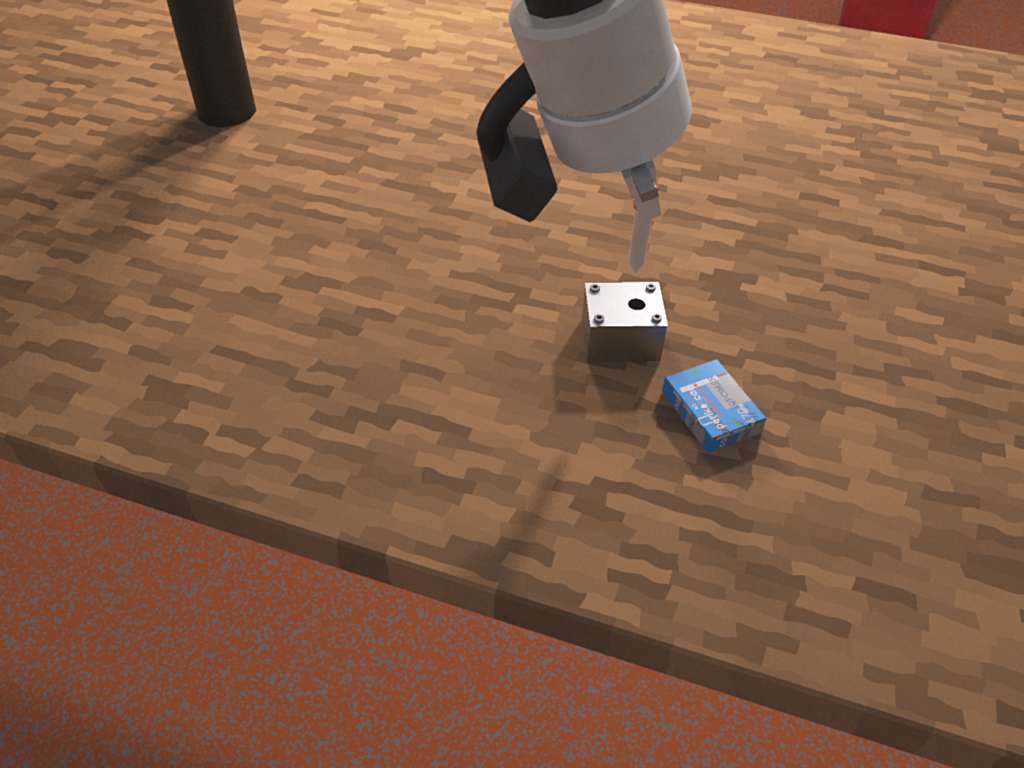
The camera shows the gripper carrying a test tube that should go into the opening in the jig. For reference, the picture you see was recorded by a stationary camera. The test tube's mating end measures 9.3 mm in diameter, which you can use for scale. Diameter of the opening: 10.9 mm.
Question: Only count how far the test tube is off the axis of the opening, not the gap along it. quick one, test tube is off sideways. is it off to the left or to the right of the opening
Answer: to the left
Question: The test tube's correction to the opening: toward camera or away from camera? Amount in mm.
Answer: Away from camera, 6 mm.
